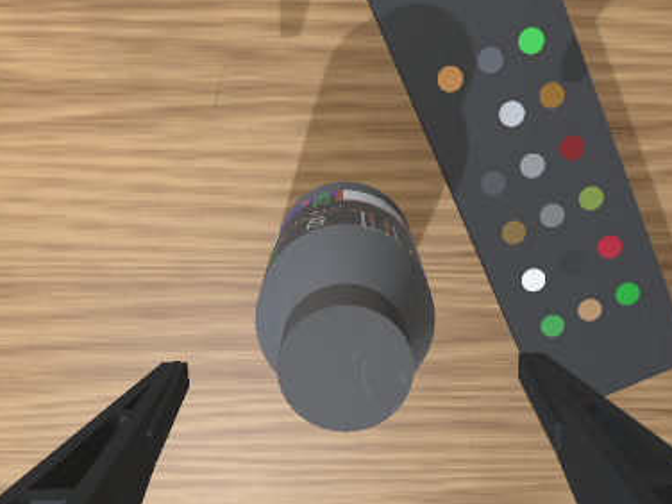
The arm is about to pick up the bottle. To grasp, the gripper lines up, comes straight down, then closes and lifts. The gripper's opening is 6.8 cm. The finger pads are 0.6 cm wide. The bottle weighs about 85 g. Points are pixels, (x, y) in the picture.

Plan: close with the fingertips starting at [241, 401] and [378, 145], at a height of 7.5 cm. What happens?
It slips out as the fingers close.
